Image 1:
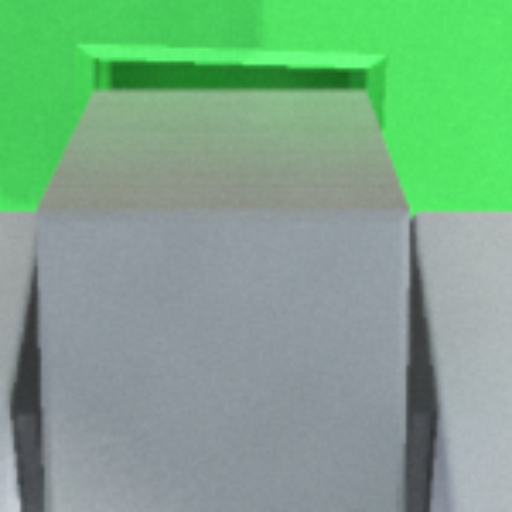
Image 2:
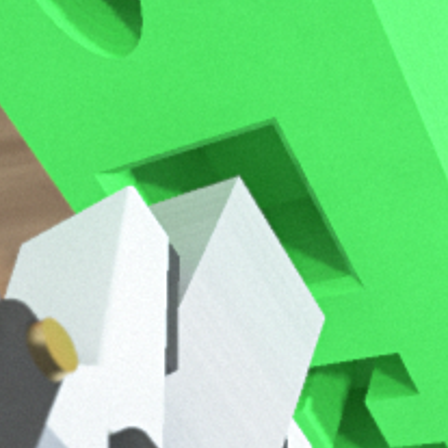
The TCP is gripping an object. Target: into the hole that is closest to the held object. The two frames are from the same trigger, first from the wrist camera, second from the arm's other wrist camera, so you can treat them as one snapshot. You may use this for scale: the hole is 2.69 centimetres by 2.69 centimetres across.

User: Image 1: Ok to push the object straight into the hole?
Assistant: Not yet. Roll the object 2° clockwise, as seen from its tail end. Then guide it straight in.
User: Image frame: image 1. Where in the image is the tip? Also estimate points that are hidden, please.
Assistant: [230, 219]
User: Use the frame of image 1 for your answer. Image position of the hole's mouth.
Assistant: [226, 200]
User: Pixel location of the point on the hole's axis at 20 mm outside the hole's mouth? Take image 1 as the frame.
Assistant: [223, 258]
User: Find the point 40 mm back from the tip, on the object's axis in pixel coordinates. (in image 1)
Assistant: [224, 370]
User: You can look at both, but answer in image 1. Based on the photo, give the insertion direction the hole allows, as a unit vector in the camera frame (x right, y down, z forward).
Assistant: [0.00, -0.22, 0.98]
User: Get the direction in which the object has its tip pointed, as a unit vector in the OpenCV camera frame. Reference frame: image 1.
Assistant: [0.00, -0.22, 0.98]
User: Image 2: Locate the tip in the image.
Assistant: [208, 268]
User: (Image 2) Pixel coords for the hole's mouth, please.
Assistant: [229, 232]
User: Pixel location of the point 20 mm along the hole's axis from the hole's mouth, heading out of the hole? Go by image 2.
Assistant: [188, 325]
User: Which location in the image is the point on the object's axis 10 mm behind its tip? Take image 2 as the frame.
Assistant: [187, 316]
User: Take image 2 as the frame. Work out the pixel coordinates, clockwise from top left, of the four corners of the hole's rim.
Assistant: [109, 180], [269, 131], [349, 282], [197, 314]
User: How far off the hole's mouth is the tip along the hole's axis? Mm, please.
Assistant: 8.6 mm
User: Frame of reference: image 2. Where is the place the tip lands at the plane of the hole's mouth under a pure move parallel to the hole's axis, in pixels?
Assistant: [225, 229]
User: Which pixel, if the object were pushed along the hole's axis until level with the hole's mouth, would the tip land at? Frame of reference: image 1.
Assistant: [231, 196]
